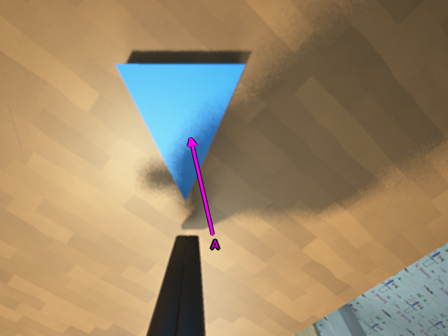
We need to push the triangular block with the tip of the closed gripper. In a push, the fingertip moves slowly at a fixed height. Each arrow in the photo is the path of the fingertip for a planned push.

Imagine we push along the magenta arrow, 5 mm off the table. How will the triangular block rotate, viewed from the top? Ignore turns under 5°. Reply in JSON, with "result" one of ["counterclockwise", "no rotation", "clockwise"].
{"result": "clockwise"}
